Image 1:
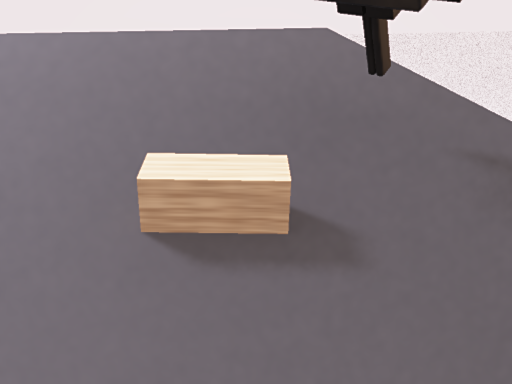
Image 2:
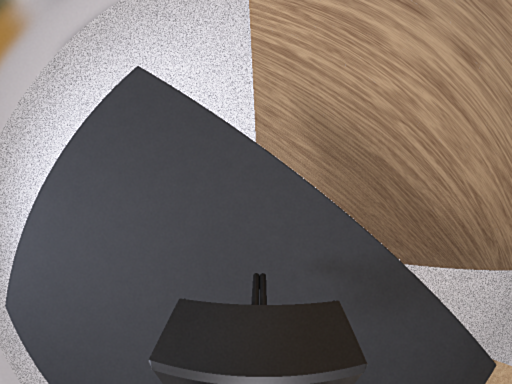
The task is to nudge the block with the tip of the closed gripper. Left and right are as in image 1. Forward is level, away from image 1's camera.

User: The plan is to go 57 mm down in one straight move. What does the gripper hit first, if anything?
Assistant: The table
